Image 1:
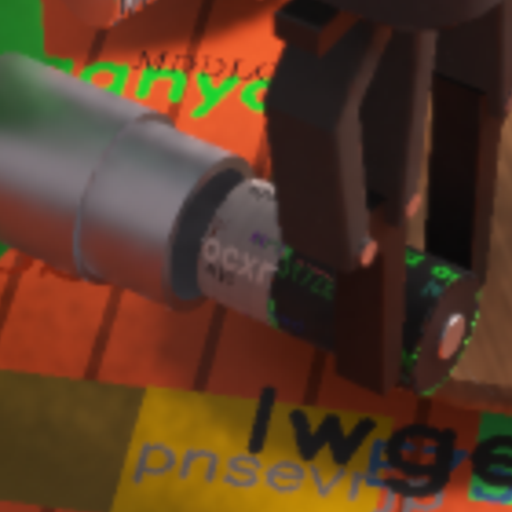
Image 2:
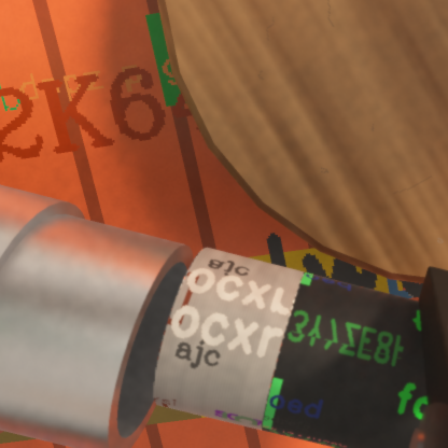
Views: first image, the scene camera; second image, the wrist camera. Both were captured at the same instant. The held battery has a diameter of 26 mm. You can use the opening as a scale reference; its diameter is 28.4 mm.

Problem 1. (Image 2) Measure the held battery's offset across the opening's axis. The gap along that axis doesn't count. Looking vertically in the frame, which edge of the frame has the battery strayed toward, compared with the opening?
The top edge
